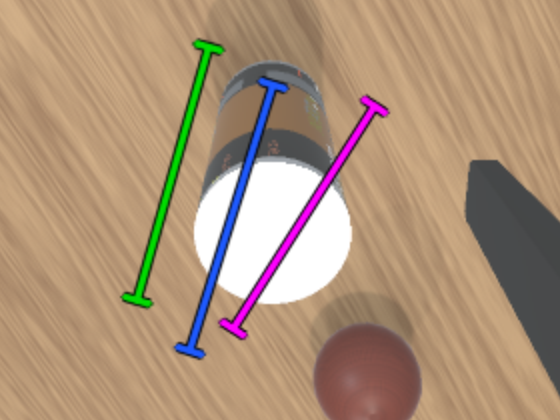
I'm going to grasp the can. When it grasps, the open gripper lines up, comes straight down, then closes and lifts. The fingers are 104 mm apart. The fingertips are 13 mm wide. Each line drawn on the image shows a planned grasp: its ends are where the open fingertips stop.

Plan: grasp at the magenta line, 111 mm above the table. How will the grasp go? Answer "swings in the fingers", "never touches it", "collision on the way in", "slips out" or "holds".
holds
